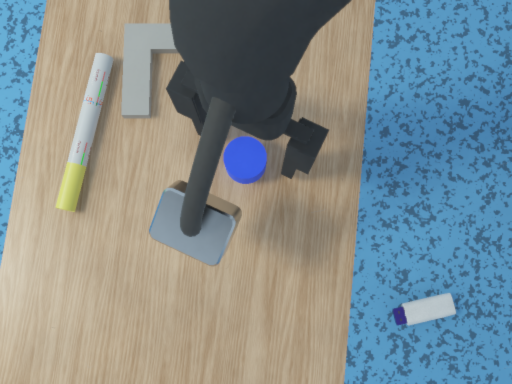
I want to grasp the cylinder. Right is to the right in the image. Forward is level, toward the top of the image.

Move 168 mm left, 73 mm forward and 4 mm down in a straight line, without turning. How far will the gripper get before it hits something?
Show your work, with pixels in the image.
Path of the gripper's tip: (249, 146) to (60, 67)
Height above the table: 11 mm to 7 mm
After 15 mm, a finger hits the cylinder at (265, 164).
Answer: About 15 mm
